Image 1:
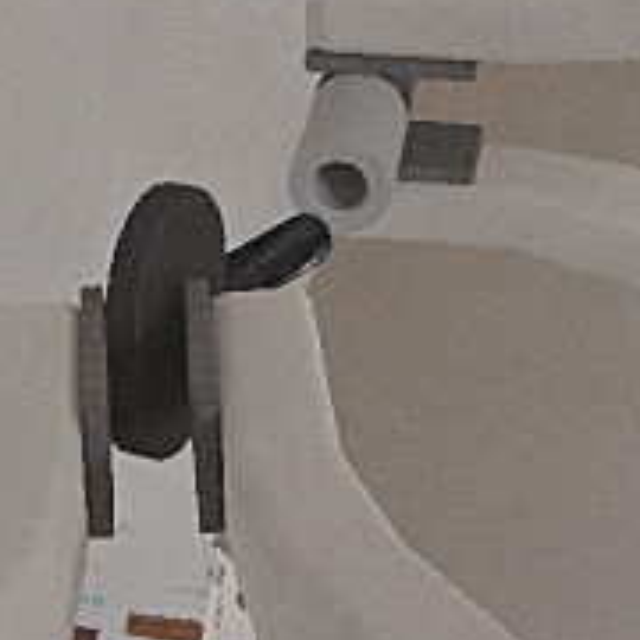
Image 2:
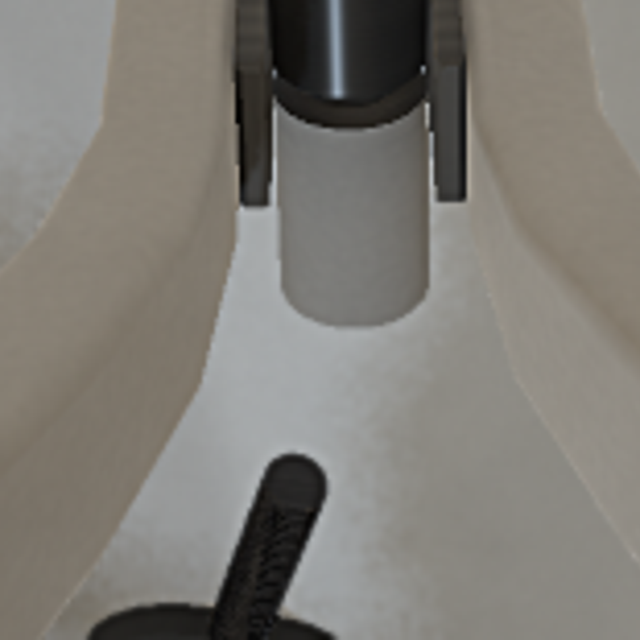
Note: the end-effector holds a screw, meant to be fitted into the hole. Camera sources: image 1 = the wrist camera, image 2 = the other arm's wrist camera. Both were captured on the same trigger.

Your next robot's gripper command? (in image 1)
Swing the screw's rear end 18 degrees right and 11 degrees away from the camera, pivoting on its tip. Move the screw 1 mm right and 4 mm away from the camera. Then guide it straight in.
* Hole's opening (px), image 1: [338, 188]
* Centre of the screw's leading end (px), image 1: [308, 238]
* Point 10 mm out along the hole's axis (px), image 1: [321, 251]
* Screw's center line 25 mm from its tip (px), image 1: [151, 330]
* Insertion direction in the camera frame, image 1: [0.23, -0.41, 0.88]
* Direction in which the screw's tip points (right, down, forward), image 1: [0.48, -0.15, 0.86]
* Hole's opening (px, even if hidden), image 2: [355, 280]
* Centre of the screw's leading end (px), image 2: [296, 480]
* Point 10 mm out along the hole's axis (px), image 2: [359, 421]
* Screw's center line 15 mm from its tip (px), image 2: [243, 614]
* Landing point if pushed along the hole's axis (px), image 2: [288, 279]
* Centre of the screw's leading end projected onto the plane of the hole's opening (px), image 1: [335, 147]
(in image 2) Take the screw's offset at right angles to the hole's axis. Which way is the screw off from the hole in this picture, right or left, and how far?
Left, 4 mm
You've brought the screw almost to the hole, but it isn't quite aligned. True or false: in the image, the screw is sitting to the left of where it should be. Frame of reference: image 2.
True
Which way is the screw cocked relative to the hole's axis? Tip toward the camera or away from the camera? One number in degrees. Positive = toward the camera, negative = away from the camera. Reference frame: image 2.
16
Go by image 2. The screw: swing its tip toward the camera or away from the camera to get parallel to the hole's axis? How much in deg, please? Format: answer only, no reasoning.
Away, 16 degrees
